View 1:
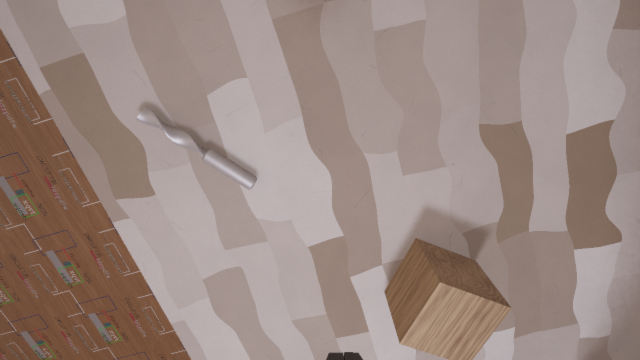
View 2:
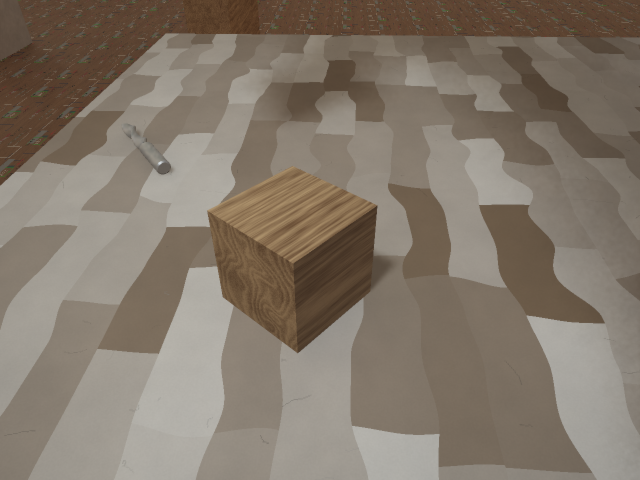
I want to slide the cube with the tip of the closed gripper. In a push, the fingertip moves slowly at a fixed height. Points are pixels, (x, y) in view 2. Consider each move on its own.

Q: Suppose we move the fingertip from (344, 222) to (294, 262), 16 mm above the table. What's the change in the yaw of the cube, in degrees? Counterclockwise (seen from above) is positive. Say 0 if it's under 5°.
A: 22

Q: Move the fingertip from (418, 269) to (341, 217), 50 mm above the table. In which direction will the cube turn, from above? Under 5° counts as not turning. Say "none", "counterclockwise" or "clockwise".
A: counterclockwise

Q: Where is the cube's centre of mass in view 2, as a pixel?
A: (295, 254)

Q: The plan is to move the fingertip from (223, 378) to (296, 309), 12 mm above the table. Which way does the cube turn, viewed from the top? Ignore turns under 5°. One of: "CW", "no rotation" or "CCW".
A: CCW

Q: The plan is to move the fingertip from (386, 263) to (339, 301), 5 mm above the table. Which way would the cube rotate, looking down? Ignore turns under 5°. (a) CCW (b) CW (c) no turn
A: b

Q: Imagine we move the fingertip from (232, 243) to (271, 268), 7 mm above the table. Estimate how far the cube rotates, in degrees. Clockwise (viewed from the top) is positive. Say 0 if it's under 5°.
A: 0

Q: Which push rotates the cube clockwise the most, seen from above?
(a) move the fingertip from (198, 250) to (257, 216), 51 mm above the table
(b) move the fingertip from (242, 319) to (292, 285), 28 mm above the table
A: (a)
